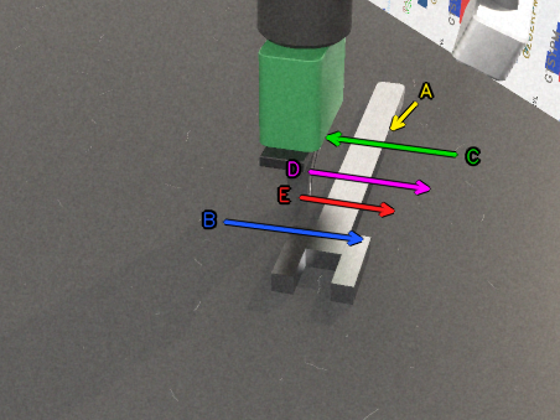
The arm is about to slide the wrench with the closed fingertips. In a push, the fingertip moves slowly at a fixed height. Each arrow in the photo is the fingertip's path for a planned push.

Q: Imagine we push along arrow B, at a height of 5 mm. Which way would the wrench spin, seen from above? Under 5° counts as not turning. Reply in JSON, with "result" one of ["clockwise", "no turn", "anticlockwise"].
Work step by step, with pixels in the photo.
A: The push goes from (225, 221) to (360, 239).
In the photo, it goes mostly right.
The center of mass is at (354, 182).
The push's line passes below the center of mass.
Pushing right, below the center of mass, turns it counterclockwise.
Answer: {"result": "anticlockwise"}
